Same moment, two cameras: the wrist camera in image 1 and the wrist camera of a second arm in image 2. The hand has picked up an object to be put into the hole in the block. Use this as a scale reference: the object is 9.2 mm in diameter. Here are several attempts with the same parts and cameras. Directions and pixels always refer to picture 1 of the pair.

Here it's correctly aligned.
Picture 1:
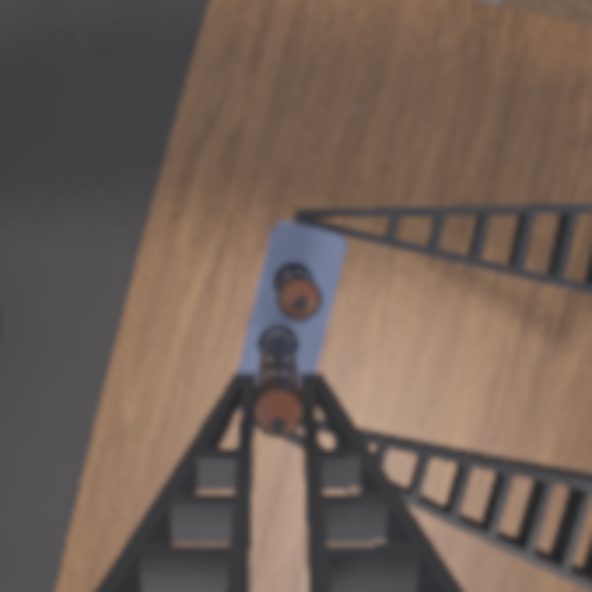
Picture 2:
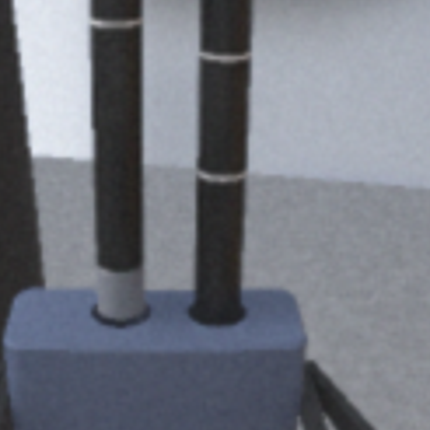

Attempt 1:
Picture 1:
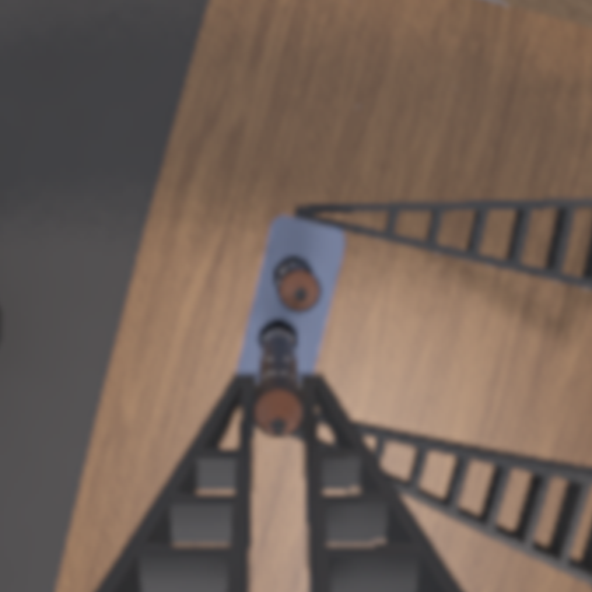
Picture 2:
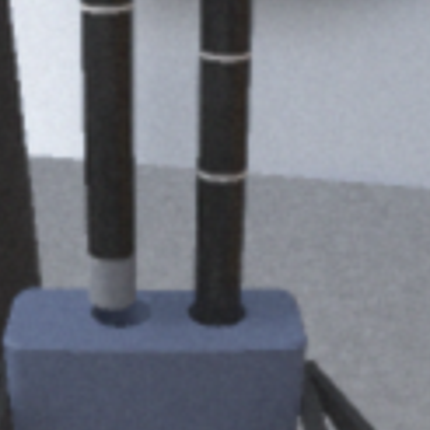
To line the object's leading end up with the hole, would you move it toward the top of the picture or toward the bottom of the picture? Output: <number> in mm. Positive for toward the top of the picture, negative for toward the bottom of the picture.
2
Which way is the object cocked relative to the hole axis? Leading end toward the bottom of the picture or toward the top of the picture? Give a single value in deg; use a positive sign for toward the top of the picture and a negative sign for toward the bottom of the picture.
0.0
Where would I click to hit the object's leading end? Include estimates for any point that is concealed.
(278, 345)

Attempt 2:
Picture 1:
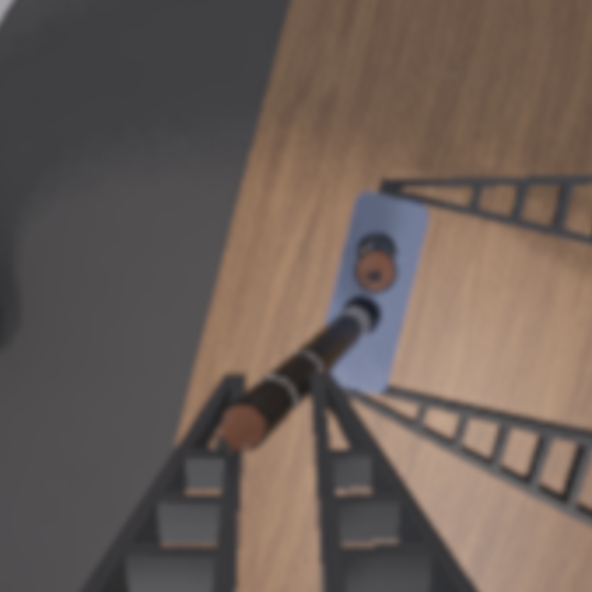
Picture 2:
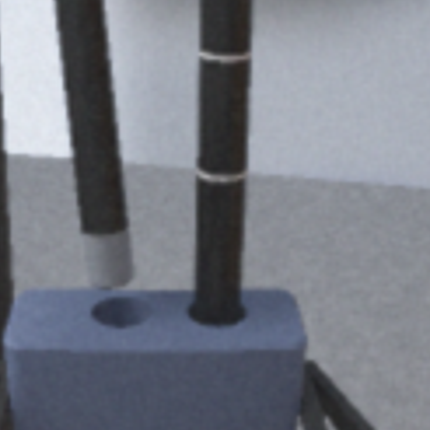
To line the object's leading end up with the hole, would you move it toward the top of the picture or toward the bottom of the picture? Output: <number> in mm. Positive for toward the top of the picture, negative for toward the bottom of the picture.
1
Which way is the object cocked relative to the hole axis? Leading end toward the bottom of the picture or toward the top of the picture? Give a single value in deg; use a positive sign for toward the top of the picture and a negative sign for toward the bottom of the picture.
3.5
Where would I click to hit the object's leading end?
(354, 322)

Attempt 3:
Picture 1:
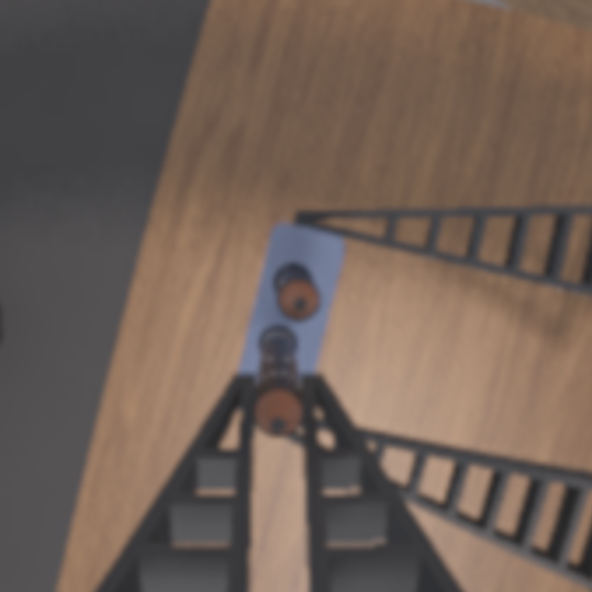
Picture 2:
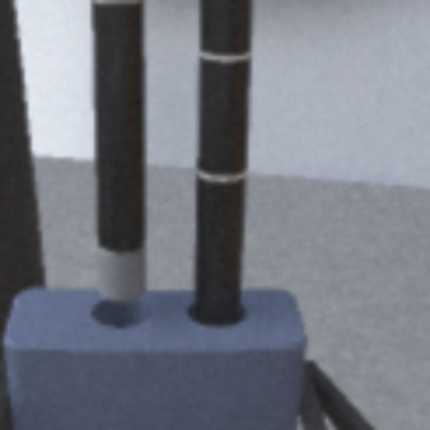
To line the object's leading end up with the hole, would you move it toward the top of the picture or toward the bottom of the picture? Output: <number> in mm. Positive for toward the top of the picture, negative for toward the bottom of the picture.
0
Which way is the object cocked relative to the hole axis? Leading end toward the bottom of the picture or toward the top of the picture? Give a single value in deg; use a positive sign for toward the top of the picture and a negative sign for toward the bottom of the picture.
-0.1
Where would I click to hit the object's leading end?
(278, 345)

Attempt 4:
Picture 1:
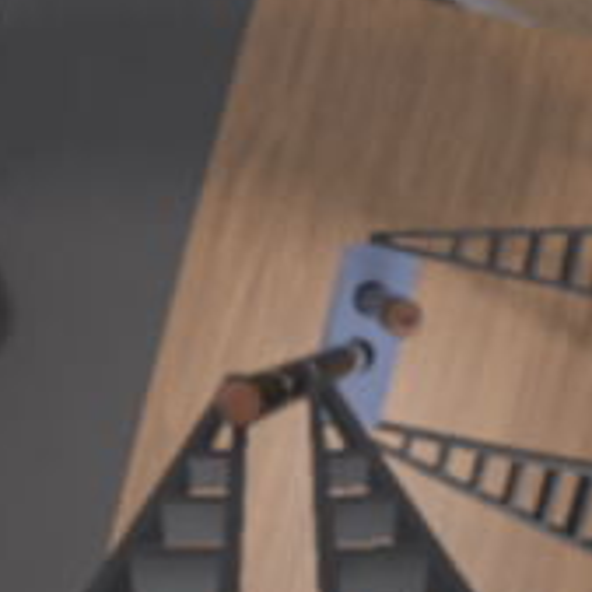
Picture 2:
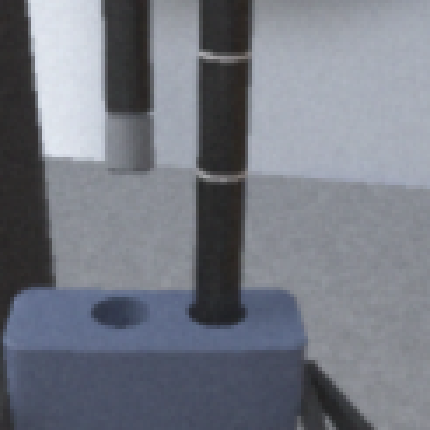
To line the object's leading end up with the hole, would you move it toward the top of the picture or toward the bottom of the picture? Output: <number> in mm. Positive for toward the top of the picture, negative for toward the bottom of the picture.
-3
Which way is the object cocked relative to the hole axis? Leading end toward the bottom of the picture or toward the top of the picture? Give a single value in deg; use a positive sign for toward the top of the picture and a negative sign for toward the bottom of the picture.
-2.7
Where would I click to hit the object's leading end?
(349, 357)
